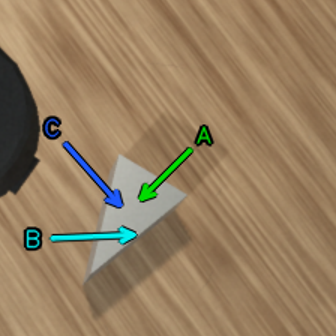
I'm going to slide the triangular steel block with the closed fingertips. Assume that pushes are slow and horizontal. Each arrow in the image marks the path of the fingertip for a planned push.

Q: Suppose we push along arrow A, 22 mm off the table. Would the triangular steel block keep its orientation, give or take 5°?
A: Yes.
